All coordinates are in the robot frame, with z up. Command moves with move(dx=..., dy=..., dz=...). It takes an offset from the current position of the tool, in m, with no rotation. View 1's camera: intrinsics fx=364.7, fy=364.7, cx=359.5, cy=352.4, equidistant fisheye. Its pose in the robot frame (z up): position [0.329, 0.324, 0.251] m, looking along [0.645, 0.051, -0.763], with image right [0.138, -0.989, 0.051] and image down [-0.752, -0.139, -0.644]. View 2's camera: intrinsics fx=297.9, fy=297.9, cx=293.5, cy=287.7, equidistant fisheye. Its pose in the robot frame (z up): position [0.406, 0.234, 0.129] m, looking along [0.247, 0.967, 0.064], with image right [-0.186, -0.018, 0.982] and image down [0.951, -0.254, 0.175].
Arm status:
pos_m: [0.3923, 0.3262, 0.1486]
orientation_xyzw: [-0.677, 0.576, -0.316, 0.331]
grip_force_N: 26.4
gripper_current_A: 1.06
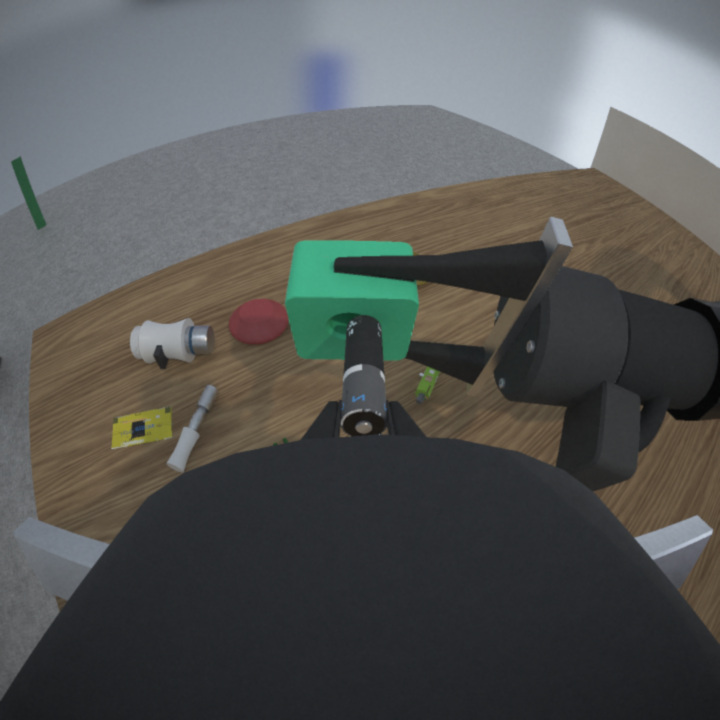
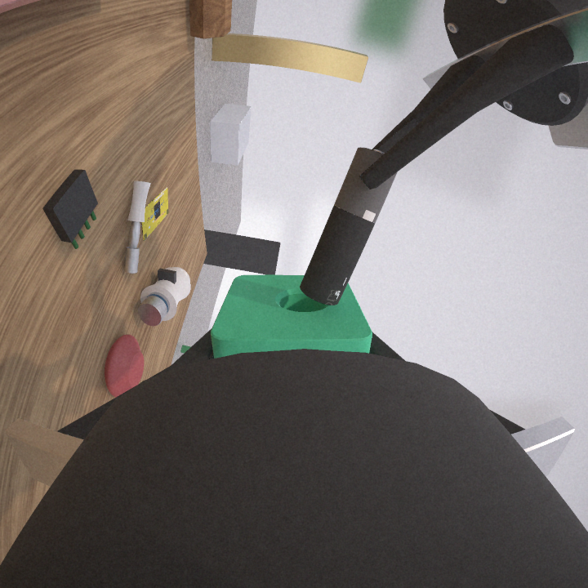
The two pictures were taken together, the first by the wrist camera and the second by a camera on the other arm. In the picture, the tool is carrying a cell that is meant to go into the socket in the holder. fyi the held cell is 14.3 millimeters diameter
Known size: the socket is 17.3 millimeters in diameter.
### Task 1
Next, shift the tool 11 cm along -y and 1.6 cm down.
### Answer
move(dx=0.0000, dy=-0.1100, dz=-0.0160)
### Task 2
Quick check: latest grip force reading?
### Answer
26.4 N
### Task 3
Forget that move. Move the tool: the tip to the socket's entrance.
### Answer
move(dx=0.0042, dy=0.0065, dz=-0.0043)
